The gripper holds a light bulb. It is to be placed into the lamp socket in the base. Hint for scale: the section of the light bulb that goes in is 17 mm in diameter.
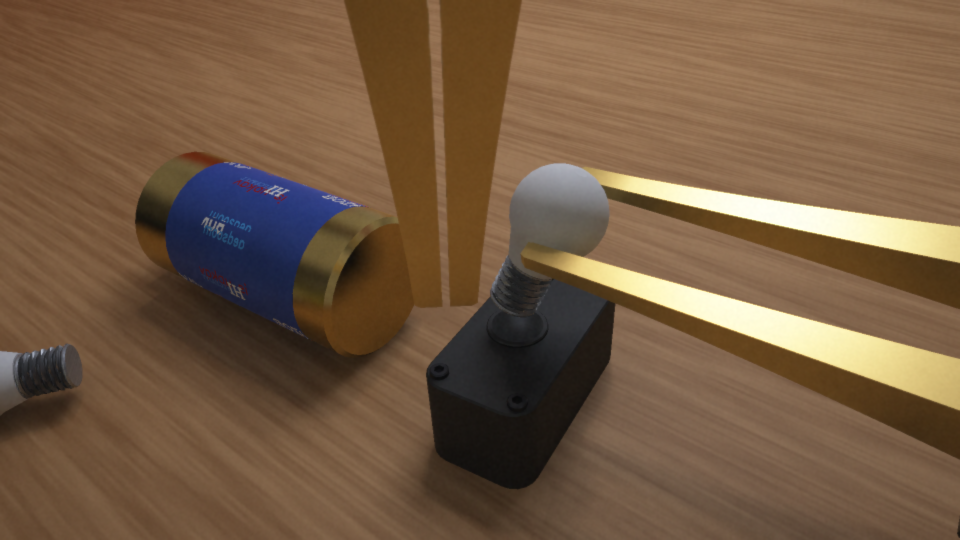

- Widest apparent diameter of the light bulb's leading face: 47 px
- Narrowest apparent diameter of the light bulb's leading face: 26 px
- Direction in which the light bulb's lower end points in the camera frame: [-0.36, 0.76, 0.55]

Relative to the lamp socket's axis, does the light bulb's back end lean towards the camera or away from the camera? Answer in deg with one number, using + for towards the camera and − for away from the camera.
-1.1

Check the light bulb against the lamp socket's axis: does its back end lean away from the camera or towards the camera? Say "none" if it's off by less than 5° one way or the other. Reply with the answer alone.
none
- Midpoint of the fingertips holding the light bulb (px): (551, 213)
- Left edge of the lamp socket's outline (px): (491, 324)

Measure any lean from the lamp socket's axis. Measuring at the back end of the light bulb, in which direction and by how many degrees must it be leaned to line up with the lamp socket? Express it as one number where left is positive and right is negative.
+23.8°

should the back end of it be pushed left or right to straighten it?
left
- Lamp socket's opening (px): (517, 324)
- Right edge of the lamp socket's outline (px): (543, 324)
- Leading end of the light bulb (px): (512, 301)

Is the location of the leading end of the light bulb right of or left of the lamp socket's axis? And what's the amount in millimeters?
1 mm left

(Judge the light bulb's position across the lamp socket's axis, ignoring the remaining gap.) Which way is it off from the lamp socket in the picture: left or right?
Left
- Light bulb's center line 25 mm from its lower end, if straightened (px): (511, 237)
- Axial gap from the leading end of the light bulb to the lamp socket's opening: 10 mm
